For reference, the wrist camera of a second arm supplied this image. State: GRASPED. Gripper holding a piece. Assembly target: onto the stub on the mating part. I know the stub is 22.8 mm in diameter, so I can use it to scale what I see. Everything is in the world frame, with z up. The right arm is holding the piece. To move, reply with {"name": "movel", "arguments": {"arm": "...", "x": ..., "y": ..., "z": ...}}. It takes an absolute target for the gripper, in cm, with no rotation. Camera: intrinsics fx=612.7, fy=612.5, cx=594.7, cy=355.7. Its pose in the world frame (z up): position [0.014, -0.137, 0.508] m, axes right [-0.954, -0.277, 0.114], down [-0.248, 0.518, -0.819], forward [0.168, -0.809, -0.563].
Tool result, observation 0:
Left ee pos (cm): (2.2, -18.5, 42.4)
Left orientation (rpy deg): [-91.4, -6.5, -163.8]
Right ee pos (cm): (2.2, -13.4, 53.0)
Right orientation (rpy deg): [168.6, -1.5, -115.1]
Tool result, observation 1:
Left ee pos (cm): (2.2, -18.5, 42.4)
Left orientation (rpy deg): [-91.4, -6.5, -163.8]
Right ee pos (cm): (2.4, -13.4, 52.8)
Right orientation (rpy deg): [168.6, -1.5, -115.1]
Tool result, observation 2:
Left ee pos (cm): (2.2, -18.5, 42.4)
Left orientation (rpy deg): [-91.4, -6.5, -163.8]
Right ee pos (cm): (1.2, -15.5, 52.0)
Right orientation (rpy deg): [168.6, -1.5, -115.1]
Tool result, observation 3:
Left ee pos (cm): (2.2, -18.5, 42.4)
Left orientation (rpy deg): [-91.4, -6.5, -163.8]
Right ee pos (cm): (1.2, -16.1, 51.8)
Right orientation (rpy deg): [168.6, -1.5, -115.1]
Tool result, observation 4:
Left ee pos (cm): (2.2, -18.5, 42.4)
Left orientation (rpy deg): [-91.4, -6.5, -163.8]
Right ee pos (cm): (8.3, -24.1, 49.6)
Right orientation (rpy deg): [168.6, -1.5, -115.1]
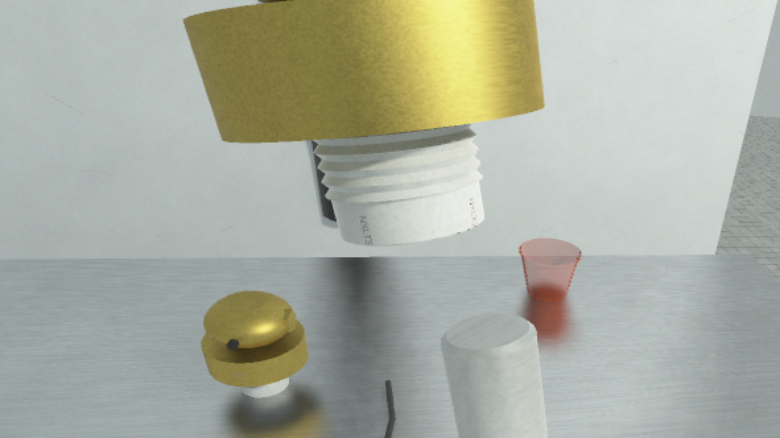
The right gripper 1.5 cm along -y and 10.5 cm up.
{"name": "movel", "arguments": {"arm": "right", "x": 8.3, "y": -25.6, "z": 60.1}}
